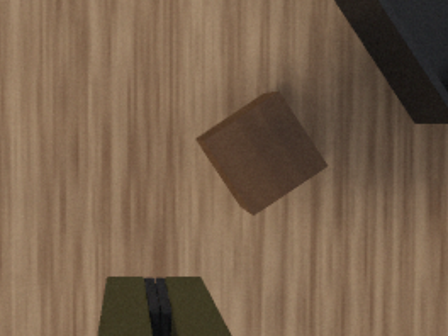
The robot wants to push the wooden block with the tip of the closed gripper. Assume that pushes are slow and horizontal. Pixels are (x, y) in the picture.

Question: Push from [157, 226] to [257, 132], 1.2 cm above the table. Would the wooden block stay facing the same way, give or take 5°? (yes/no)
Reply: no
